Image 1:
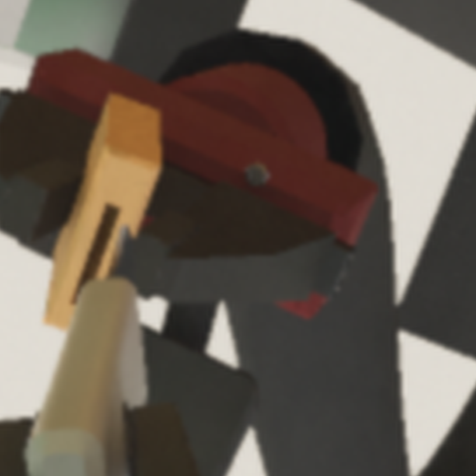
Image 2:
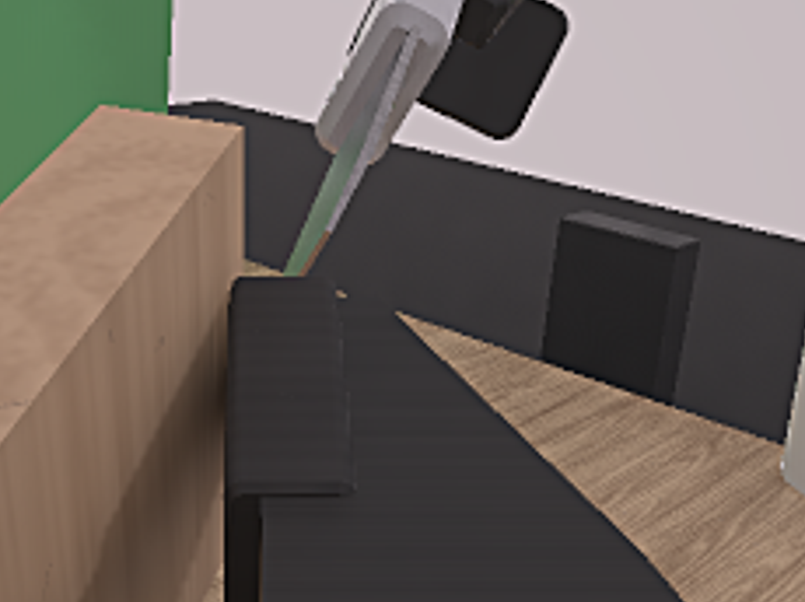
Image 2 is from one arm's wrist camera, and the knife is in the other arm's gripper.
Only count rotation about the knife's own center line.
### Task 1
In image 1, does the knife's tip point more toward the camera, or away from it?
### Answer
Away
